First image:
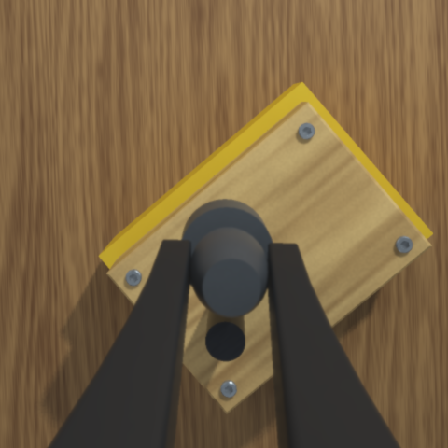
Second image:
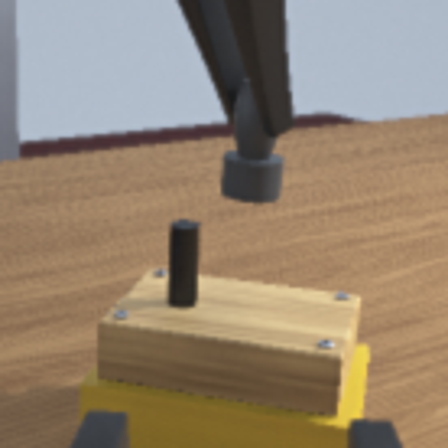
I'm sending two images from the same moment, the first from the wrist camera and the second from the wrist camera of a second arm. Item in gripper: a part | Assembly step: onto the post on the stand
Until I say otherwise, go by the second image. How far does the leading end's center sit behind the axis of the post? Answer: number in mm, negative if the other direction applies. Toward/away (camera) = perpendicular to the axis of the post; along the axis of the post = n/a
14.6

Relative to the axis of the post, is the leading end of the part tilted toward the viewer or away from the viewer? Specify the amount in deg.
1° away

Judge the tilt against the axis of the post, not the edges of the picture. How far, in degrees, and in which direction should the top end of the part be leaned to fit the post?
2° to the left

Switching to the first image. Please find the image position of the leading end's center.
(225,242)

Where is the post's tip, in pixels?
(225,341)

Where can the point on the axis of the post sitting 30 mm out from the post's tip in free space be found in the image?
(224,401)

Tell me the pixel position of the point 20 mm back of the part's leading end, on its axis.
(228,263)

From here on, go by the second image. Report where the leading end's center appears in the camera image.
(250,194)

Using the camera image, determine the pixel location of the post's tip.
(185,224)

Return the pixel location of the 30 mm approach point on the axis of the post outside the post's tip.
(188,126)

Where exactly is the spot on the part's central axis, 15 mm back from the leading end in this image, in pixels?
(254,148)

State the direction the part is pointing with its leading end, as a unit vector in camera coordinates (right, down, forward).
[-0.07, 0.94, 0.33]

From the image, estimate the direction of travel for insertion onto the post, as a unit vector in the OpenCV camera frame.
[-0.04, 0.95, 0.30]

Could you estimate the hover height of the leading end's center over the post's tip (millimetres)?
6.3

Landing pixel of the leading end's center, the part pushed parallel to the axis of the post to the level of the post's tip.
(249,214)

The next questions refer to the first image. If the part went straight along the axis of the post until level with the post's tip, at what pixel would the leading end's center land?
(225,236)

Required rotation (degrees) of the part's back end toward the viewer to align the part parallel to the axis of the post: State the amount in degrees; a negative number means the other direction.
-1
